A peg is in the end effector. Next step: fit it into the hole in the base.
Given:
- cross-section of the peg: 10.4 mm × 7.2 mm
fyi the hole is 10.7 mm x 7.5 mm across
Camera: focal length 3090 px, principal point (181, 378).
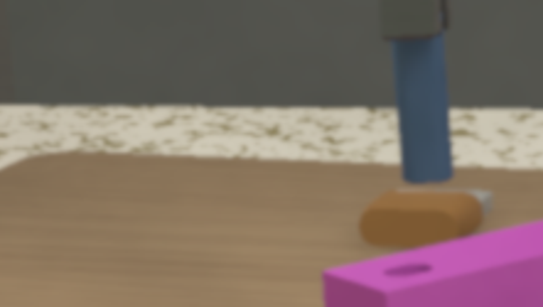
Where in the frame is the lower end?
(428, 178)
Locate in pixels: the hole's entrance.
(408, 270)
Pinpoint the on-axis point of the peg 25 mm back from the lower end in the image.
(418, 57)
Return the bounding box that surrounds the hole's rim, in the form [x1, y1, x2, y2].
[383, 263, 432, 276]
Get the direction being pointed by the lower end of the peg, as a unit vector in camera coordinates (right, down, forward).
[0.10, 0.93, 0.35]
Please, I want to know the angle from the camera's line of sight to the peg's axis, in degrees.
73°
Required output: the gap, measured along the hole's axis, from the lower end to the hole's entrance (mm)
17.8 mm
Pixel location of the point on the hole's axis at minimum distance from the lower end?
(404, 184)
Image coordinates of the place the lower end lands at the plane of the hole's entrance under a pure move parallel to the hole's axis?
(432, 264)
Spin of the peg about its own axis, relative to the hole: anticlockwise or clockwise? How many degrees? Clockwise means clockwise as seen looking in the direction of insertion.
clockwise, 43°
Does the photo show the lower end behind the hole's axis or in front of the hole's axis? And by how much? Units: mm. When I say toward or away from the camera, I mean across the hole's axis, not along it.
behind, 3.6 mm
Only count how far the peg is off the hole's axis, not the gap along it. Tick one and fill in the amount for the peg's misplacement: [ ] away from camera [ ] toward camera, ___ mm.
Away from camera, 3.6 mm
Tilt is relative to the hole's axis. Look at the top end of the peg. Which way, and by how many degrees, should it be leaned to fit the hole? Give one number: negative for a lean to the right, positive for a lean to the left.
-2°
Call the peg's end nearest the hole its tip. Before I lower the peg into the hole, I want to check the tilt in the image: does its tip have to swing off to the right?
No
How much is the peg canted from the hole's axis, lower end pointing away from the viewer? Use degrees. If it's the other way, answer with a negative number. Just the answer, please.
4
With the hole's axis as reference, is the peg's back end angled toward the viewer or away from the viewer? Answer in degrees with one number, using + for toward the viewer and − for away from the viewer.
4
